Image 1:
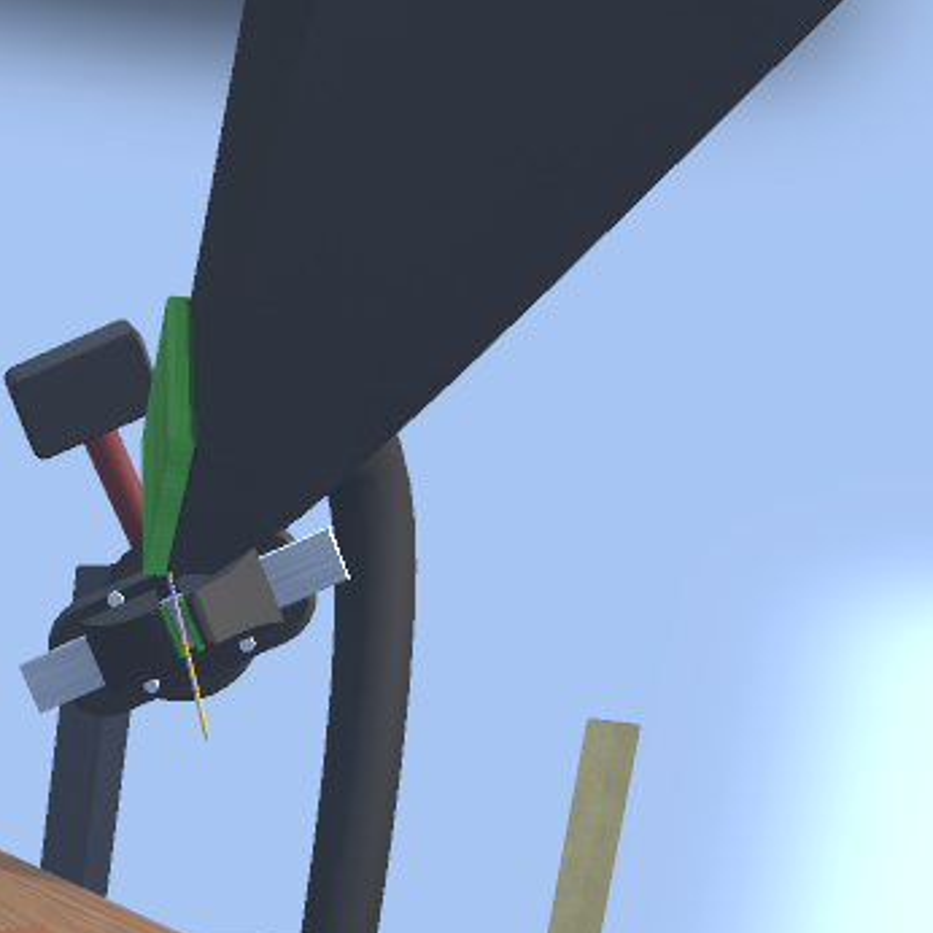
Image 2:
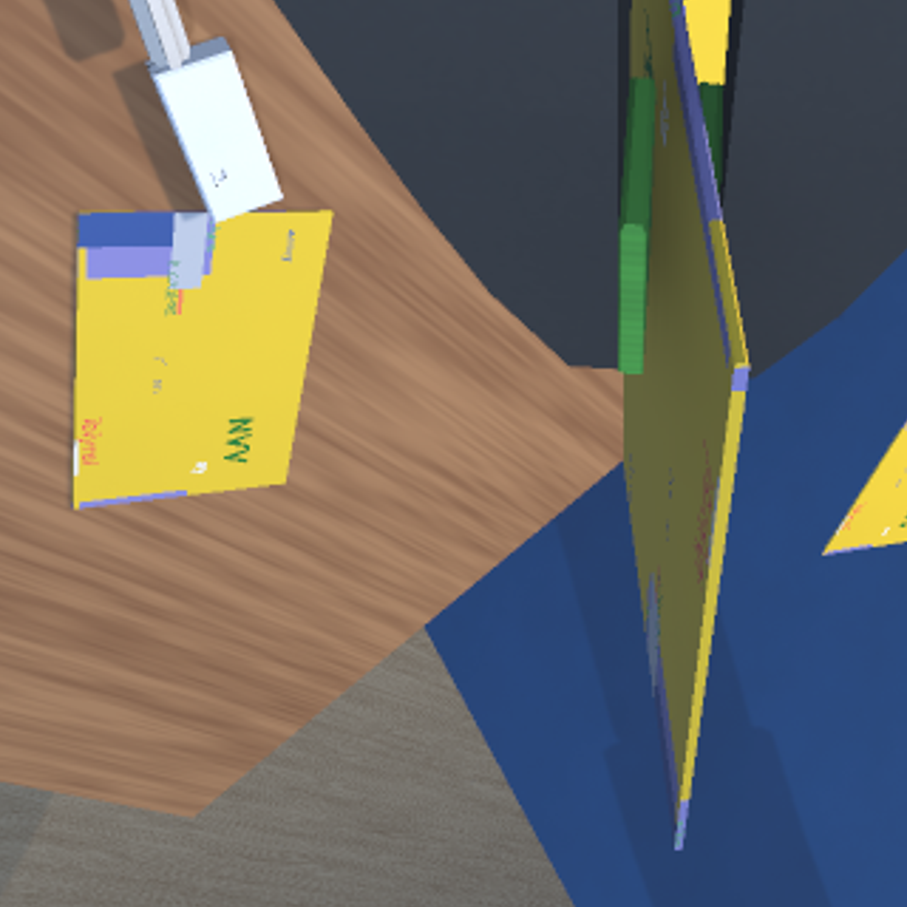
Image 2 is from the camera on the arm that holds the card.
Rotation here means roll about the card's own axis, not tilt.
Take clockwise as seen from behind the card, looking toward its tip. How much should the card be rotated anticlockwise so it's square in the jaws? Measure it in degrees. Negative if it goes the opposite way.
-9
